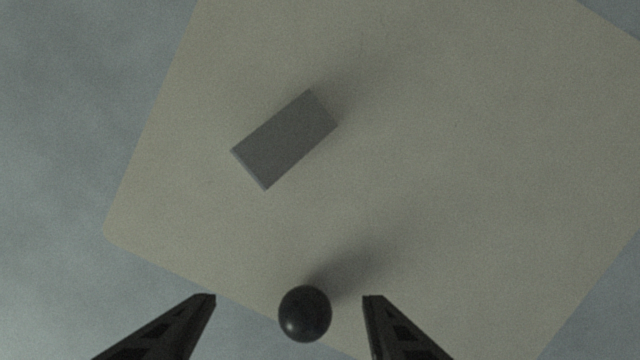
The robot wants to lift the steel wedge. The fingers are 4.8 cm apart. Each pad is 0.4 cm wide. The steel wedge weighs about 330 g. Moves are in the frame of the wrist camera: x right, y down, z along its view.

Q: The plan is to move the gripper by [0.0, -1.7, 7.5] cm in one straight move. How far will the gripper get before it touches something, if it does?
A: All the way

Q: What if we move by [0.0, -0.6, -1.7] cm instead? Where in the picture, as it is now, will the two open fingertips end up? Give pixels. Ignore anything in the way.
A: [198, 297] and [368, 299]

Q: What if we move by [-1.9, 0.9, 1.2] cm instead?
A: [172, 313] and [304, 314]

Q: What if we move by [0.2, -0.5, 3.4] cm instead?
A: [243, 259] and [356, 260]

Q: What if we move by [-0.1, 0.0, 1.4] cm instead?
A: [224, 287] and [354, 288]
